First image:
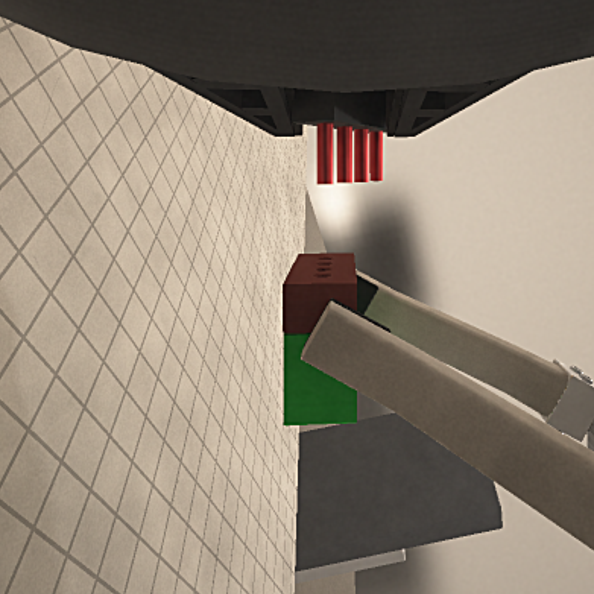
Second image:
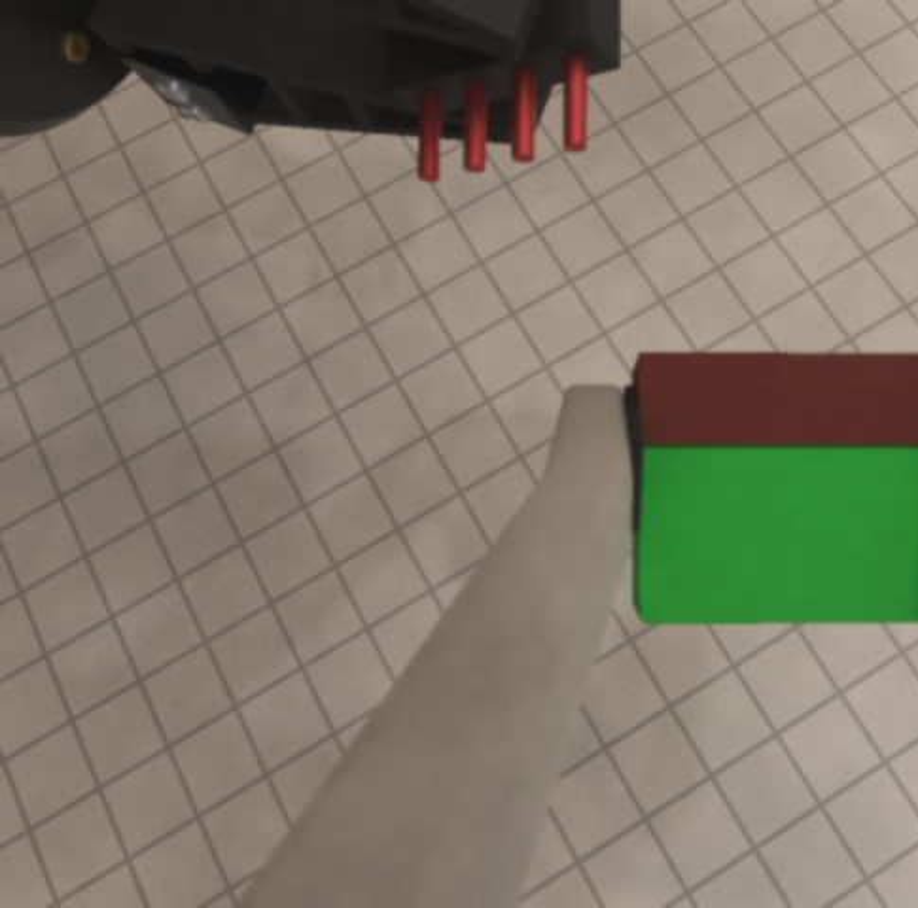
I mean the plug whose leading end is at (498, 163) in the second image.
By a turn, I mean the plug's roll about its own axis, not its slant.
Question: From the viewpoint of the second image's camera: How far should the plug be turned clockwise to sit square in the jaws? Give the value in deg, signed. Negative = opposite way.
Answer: 28
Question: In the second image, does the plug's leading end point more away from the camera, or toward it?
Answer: toward
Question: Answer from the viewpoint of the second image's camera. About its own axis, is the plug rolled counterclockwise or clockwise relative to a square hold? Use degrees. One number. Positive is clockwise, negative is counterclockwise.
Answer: -28
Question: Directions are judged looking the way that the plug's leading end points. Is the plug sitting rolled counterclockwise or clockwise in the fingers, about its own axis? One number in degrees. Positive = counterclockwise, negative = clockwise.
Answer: -28
